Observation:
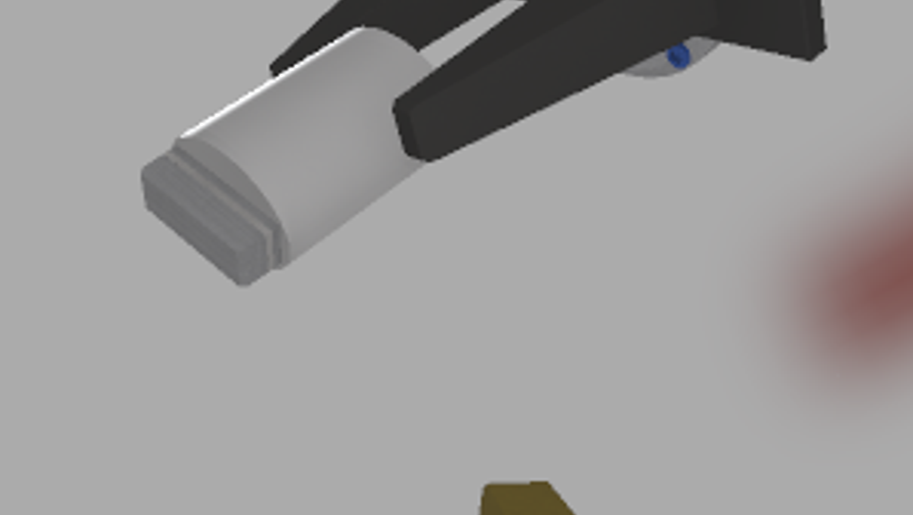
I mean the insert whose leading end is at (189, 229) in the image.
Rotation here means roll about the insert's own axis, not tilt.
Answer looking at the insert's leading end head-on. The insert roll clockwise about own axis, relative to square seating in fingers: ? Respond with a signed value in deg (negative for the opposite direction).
20

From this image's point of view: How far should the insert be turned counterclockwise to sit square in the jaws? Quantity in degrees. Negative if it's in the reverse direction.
20

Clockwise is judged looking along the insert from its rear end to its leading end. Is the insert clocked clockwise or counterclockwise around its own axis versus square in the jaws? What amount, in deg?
counterclockwise, 20°
